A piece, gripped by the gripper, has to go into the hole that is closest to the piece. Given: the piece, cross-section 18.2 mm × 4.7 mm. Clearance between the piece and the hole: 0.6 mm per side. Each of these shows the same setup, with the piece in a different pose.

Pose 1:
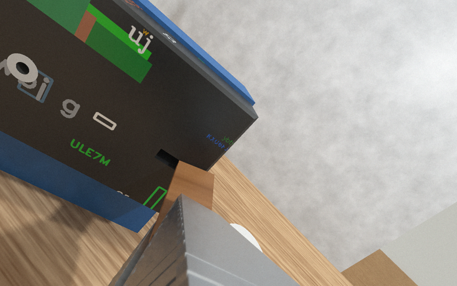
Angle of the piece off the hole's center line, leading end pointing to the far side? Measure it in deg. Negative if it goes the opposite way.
-3

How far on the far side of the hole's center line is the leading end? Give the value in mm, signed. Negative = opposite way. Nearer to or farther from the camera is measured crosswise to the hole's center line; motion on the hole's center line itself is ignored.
+1
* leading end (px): (195,170)
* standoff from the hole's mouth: 0 mm

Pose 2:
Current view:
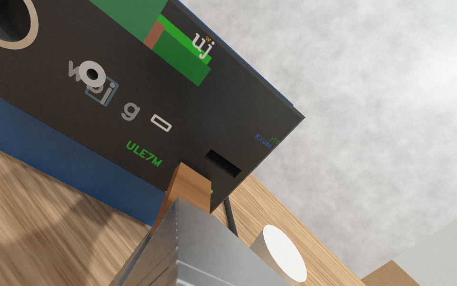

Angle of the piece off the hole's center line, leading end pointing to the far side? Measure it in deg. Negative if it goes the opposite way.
0

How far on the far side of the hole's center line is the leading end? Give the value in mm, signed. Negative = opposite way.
+6
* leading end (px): (193,175)
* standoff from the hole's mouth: 2 mm

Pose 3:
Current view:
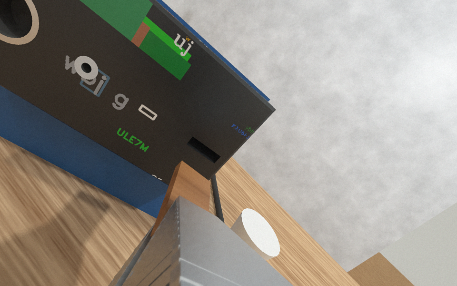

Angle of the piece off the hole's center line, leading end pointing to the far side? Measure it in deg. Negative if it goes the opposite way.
0

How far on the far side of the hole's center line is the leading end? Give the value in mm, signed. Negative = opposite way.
+6
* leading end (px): (193,174)
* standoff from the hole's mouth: 16 mm

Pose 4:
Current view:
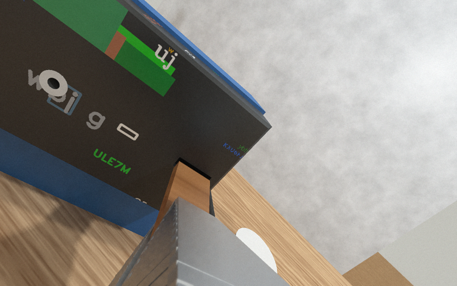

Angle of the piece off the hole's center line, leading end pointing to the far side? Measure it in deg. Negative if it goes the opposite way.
0

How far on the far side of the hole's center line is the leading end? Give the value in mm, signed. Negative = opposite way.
0
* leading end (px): (192,174)
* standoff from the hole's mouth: 2 mm

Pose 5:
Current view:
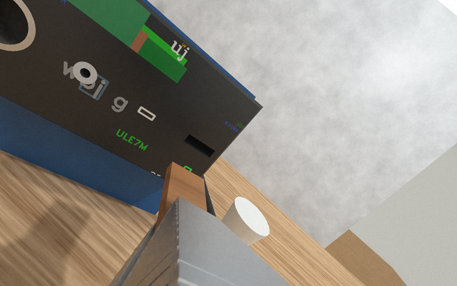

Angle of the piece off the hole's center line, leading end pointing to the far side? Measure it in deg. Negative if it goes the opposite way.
0

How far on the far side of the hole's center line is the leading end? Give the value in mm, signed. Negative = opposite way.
+1
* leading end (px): (185,173)
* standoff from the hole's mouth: 26 mm

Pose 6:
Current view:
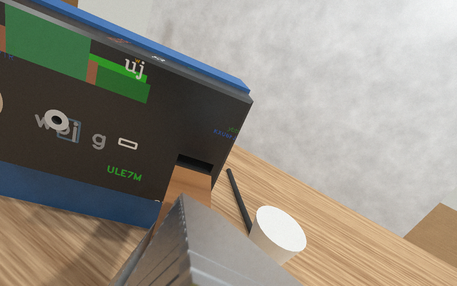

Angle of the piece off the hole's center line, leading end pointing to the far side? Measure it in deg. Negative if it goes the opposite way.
0

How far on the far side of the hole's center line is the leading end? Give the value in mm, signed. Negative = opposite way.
0
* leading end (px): (192,174)
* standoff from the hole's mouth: 10 mm

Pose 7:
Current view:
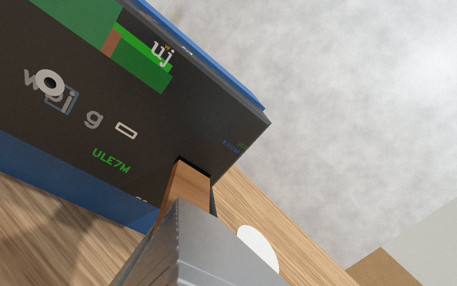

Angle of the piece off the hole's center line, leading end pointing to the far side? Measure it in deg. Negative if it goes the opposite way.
-1

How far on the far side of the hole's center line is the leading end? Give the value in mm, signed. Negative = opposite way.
0
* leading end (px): (192,172)
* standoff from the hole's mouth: 2 mm

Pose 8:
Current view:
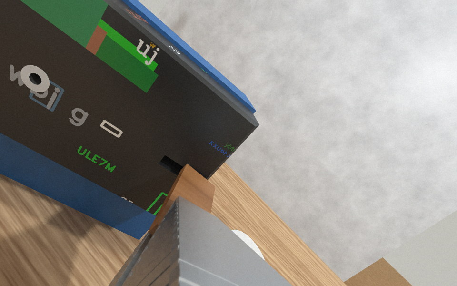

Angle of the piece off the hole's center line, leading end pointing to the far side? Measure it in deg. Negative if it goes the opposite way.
+2

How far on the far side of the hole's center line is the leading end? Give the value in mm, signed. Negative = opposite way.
+1
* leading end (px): (198,178)
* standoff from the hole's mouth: 1 mm
